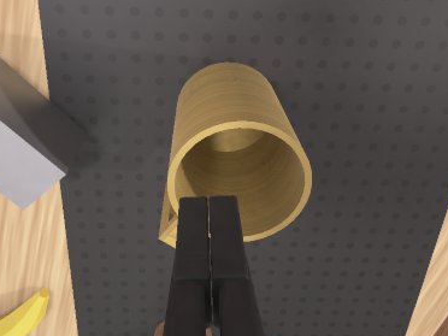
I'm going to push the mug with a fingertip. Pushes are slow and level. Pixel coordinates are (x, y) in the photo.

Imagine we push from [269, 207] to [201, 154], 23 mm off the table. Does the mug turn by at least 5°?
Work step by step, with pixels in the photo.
In the photo, it goes mostly left.
The center of mass is at [224, 143]. Projected to the push's height, it's at [223, 131].
The push's line passes below the center of mass.
Pushing left, below the center of mass, turns it clockwise.
Answer: Yes
